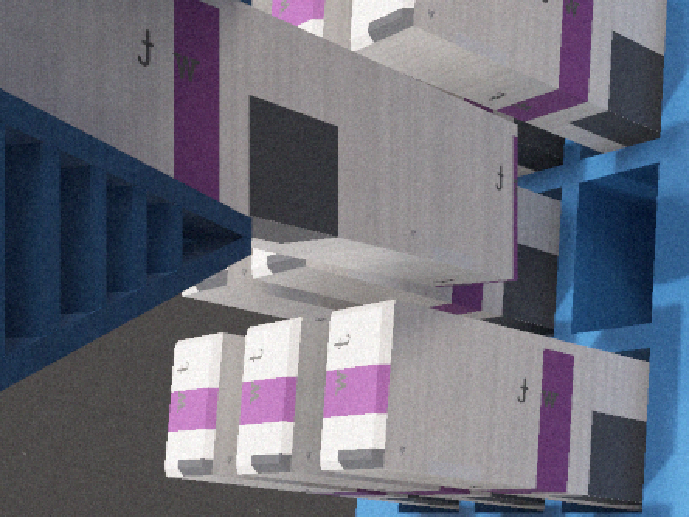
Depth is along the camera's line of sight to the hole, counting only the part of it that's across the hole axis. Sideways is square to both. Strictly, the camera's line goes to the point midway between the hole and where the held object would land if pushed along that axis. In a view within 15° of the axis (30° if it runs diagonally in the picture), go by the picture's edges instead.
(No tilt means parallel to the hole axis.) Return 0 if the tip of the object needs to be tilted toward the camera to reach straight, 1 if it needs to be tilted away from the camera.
0

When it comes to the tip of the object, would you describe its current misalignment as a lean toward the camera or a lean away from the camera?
Away
